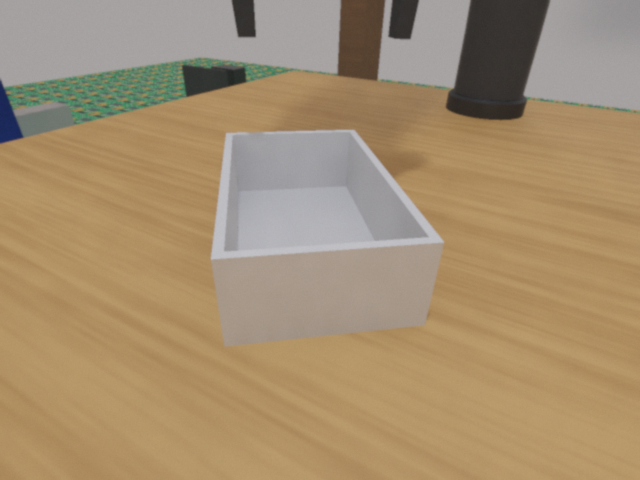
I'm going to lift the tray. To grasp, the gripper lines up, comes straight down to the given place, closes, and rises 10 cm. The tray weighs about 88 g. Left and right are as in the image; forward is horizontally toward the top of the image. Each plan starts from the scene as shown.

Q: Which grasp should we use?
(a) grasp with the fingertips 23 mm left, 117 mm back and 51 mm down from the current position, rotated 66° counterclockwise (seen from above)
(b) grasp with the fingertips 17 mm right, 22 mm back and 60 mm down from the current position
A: (b)

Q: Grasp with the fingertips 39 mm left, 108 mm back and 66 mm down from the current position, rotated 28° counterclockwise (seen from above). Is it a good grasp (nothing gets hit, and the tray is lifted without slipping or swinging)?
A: Yes.

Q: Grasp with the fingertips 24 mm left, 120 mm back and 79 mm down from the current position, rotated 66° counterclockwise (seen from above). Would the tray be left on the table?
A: No.
